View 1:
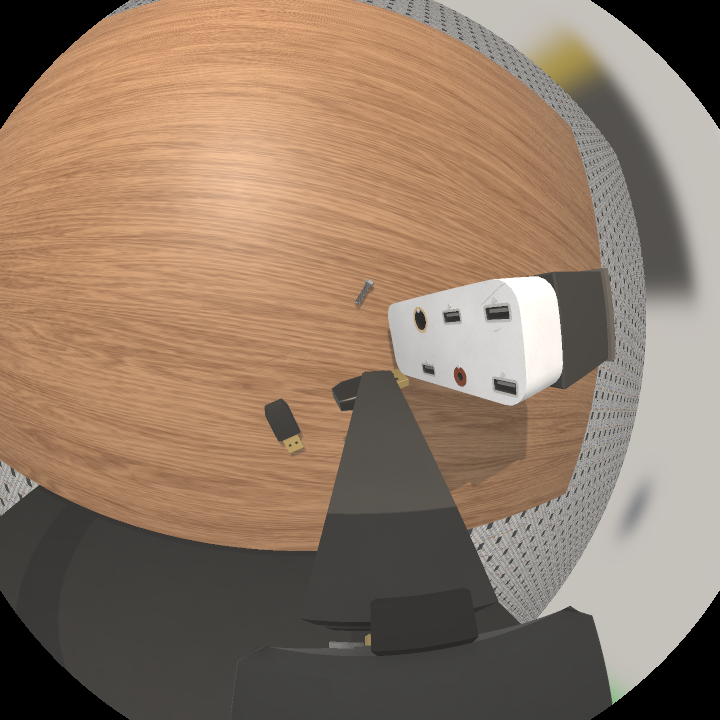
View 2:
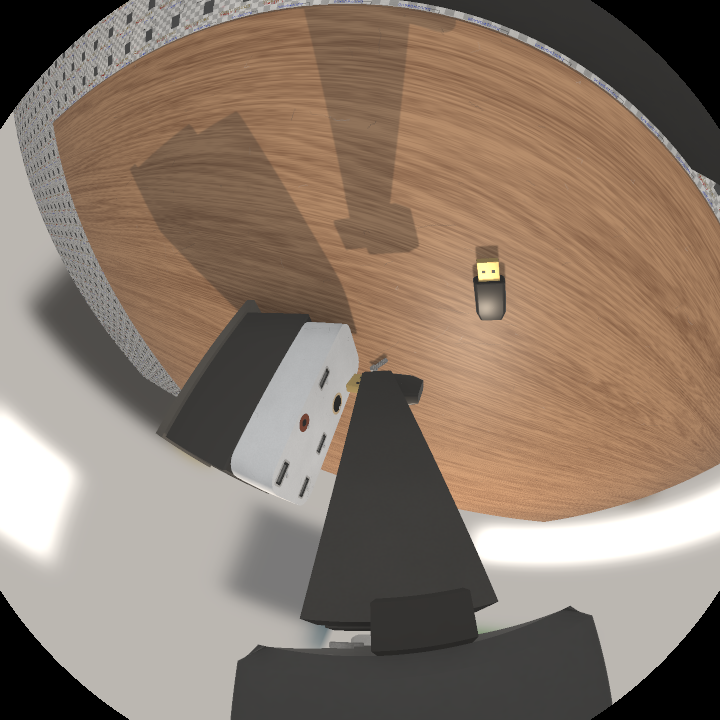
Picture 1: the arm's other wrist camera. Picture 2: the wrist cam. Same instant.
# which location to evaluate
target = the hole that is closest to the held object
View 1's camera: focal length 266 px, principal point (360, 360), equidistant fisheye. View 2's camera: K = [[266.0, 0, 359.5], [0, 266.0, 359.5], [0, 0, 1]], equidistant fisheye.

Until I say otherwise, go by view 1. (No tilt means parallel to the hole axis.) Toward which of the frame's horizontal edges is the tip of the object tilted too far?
Toward the top edge
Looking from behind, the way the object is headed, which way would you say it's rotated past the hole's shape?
Clockwise.
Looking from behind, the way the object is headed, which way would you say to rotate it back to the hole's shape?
Counterclockwise.
